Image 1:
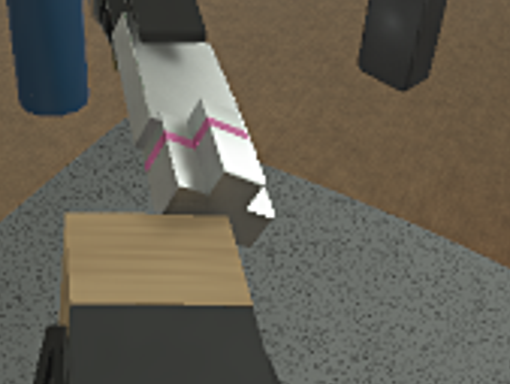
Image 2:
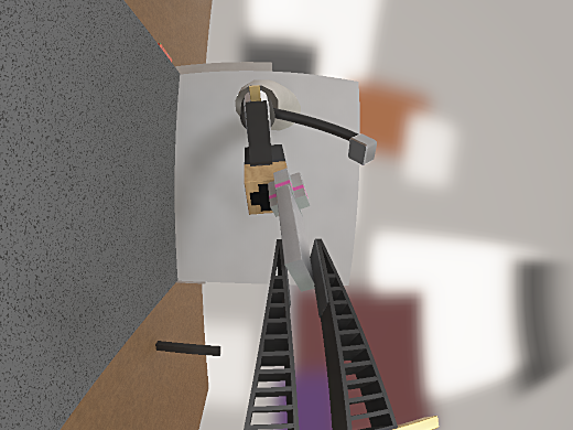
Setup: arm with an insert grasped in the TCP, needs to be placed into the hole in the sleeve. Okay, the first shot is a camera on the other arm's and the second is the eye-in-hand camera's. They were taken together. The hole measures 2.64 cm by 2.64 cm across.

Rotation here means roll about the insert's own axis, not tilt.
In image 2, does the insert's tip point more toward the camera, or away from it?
away
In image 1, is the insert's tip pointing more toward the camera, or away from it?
toward
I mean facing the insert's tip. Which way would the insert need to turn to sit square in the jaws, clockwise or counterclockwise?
counterclockwise
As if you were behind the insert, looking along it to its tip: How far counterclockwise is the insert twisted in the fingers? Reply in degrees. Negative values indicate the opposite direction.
24
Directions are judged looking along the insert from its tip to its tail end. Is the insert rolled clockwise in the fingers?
yes
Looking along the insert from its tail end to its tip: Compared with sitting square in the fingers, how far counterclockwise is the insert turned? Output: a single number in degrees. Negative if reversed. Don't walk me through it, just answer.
24
